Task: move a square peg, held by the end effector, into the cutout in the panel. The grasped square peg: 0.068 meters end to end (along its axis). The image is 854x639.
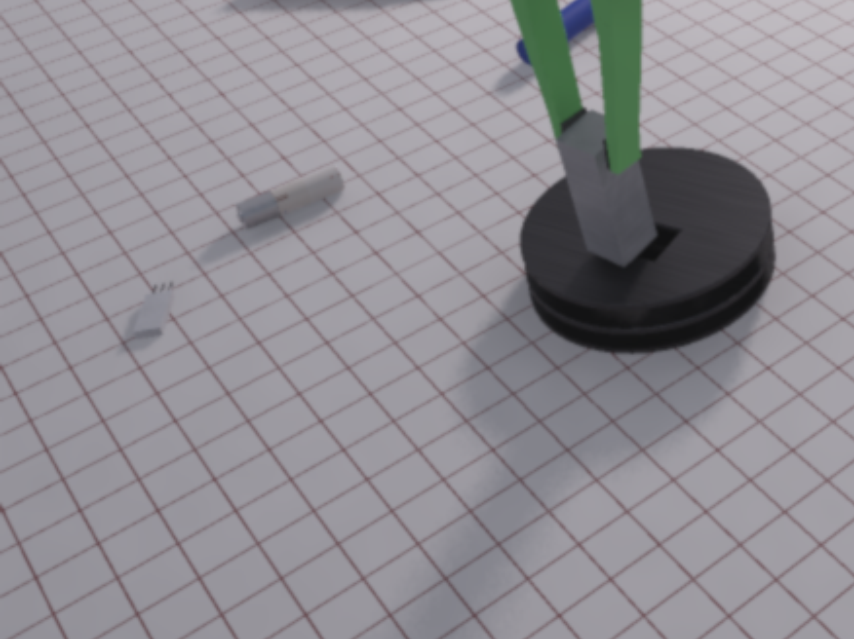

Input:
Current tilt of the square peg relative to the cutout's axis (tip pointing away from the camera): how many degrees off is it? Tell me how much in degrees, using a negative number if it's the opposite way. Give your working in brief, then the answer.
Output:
Tip at (622, 242)
50 mm back along its center line: (601, 163)
If it were straight, that would be at (608, 155)
The difference has a component of 5.9 px nearer to the camera
At about 1.31 px/mm, that's 5.9 / 1.31 = 4.5 mm
Its rear end leans asin(4.5 / 50) = 5° that way, so its tip points further from the camera
=> +5
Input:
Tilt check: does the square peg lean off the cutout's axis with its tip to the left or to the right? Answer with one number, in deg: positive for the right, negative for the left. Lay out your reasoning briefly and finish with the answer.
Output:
Tip at (622, 242)
50 mm back along its center line: (601, 163)
If it were straight, that would be at (608, 155)
The difference has a component of 8.2 px to the left
At about 2.32 px/mm, that's 8.2 / 2.32 = 3.5 mm
Its rear end leans asin(3.5 / 50) = 4° that way, so its tip points to the right
=> +4
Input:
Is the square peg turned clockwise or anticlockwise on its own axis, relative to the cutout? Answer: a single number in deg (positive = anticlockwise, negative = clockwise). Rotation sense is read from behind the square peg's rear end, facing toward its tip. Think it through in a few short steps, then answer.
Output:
Across its tip, its midline runs from (605, 258) to (638, 226)
Matched to the cutout, that would run from (608, 259) to (635, 225)
So it's rolled about 9° clockwise
=> -9
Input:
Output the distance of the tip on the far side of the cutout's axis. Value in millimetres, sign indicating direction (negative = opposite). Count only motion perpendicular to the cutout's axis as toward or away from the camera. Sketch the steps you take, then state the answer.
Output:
Tip at (622, 242), cutout at (645, 239)
Gap along the axis ≈ 4.0 mm
Pushed straight in, it lands at (623, 249)
Its miss has a component of 5.8 px nearer to the camera
Scale that way ≈ 1.35 px/mm
Offset = 5.8 / 1.35 = 4.3 mm
=> -4.3
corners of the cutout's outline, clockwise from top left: (638, 218), (680, 230), (654, 260), (611, 248)
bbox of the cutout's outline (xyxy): [611, 218, 680, 260]
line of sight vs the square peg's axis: 46°
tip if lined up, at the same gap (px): (644, 232)
